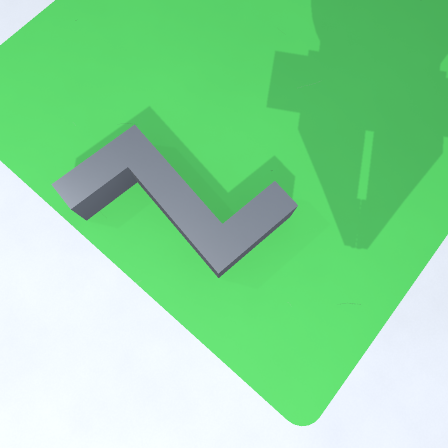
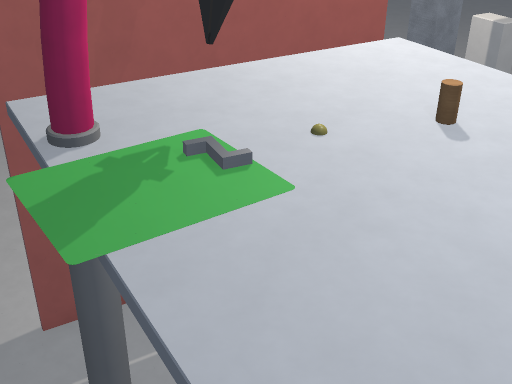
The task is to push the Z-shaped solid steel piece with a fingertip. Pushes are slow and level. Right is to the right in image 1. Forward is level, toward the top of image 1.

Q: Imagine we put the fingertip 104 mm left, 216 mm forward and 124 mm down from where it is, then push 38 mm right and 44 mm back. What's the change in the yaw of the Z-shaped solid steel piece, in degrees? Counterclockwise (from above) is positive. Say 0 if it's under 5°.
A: 0
